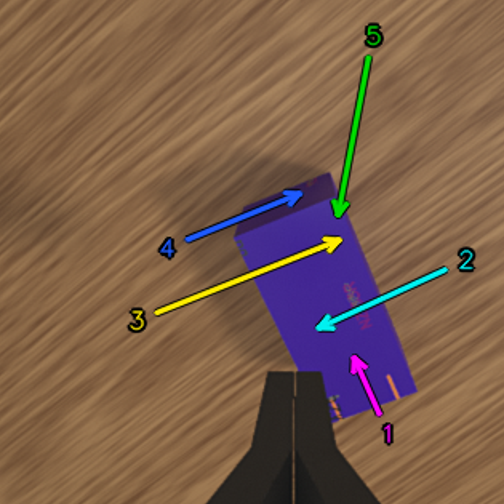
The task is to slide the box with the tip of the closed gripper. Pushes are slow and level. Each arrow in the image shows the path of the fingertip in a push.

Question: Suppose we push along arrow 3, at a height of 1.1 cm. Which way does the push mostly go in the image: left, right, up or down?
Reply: right

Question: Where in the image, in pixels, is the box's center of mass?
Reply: (327, 296)

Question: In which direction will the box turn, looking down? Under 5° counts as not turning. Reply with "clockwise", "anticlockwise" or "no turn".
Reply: clockwise
